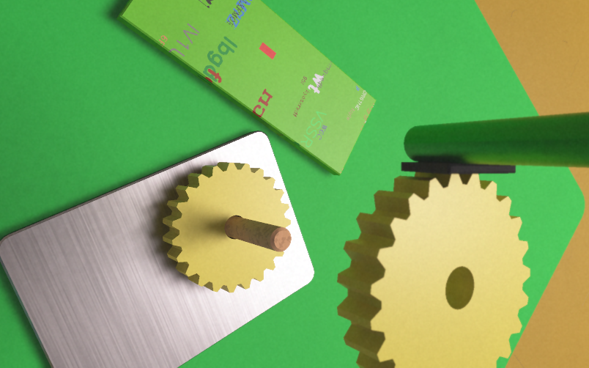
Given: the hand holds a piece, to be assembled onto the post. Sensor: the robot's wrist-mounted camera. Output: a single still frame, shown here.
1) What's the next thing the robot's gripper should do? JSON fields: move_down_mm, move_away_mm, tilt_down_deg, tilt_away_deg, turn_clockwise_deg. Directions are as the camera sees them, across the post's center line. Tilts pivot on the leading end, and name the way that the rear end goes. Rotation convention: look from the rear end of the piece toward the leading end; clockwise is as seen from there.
{"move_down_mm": 0.1, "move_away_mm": 0.0, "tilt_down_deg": 0, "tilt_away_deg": 0, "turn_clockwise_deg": 0}
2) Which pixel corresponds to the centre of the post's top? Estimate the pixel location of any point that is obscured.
(282, 239)
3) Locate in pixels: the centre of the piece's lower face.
(423, 277)
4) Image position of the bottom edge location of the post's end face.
(279, 249)
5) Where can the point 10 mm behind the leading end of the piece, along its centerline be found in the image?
(455, 286)
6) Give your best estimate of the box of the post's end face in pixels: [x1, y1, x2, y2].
[274, 230, 290, 249]
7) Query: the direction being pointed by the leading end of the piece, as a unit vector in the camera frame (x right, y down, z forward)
[-0.57, 0.00, 0.82]
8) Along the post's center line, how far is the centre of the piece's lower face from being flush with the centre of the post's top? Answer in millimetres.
67.1 mm
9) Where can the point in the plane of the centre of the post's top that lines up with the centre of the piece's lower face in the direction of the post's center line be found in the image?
(282, 239)
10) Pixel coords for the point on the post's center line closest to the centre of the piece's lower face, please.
(423, 278)
